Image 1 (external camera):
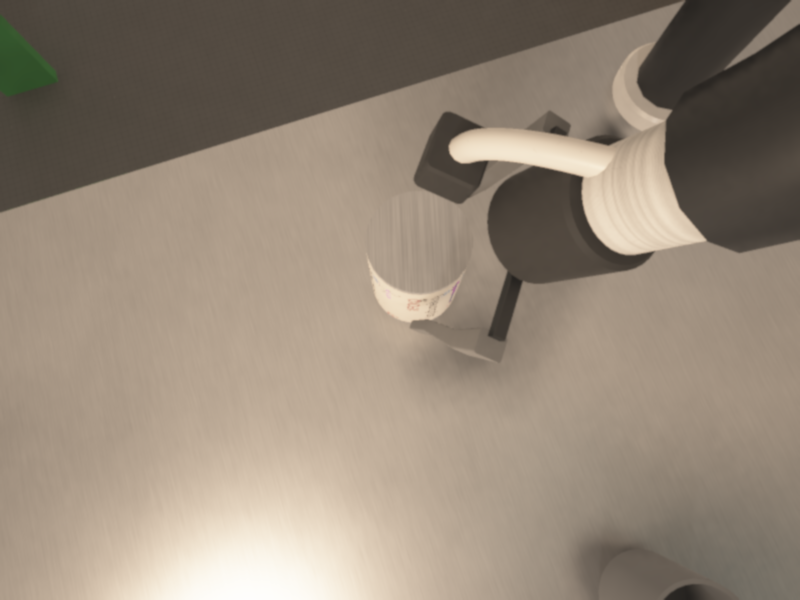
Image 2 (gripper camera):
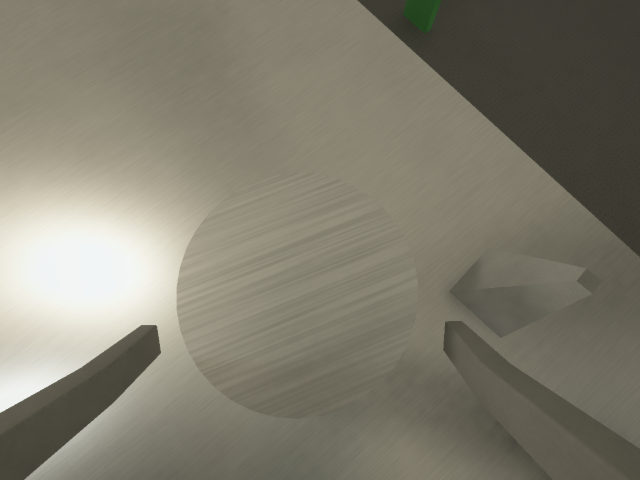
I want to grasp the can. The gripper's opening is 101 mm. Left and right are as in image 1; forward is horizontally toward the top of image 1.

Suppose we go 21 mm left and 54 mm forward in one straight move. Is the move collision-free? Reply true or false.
false
